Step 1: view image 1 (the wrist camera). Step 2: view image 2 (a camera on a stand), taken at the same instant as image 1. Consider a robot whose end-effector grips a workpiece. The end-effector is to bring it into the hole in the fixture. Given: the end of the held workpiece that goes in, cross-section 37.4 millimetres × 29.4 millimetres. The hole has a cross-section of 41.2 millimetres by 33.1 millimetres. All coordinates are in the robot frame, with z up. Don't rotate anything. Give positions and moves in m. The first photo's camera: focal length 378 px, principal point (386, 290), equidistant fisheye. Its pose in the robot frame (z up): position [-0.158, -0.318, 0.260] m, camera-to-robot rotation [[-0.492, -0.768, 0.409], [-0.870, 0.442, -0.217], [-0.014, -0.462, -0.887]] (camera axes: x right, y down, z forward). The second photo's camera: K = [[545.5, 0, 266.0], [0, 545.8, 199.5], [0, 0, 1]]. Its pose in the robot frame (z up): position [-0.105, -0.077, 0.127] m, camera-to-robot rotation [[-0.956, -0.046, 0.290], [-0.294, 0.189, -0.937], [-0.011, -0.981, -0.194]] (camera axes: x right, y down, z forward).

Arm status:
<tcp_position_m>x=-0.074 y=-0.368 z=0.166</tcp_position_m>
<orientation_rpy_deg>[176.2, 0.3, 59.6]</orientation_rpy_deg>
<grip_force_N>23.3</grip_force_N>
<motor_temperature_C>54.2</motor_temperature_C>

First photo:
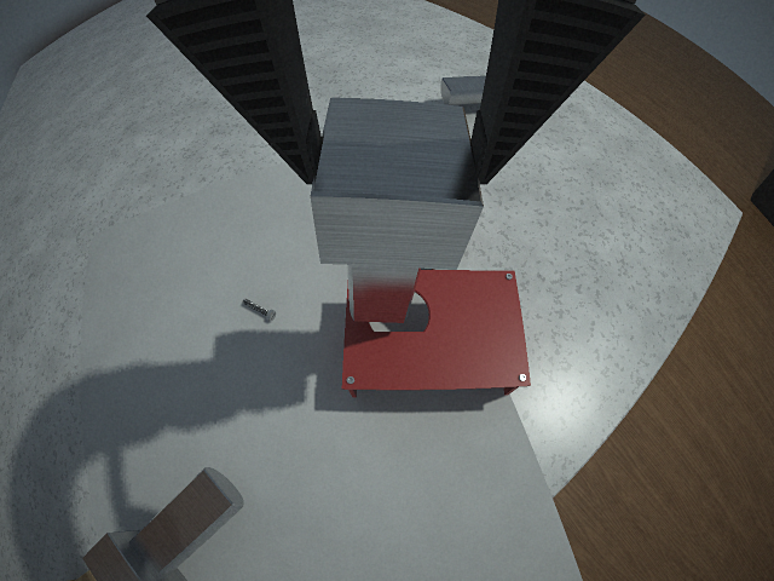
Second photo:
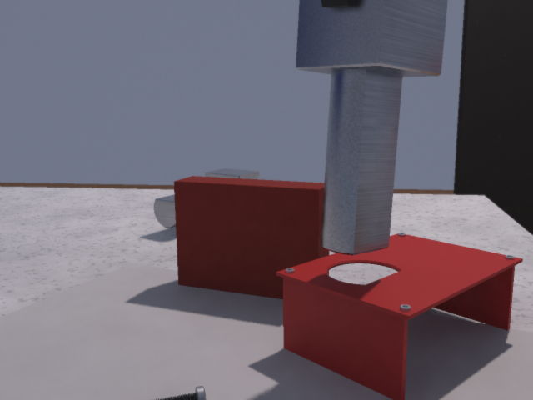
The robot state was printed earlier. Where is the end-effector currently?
x=-0.074 y=-0.368 z=0.166
